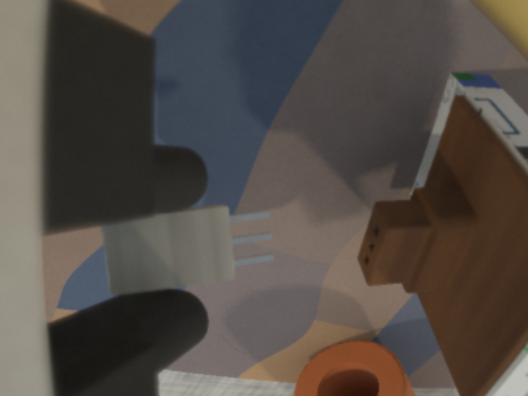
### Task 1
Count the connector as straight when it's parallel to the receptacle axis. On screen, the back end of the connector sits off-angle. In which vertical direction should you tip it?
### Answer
Up
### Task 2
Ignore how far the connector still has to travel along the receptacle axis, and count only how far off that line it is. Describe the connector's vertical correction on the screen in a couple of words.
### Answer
Move it down
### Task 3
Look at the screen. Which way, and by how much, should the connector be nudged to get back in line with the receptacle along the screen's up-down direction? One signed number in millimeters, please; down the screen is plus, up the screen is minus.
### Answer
+2.5 mm
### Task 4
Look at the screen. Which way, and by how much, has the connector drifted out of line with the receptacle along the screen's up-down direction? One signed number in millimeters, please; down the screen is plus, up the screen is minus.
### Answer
-2.5 mm
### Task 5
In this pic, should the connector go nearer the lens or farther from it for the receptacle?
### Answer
Nearer
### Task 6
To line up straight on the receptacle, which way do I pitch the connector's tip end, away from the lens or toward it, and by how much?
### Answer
Toward the lens, 5°
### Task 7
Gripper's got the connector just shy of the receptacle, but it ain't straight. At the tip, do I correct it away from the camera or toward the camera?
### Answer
Toward
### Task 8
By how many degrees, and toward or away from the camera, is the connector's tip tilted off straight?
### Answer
5 degrees, away from the camera.
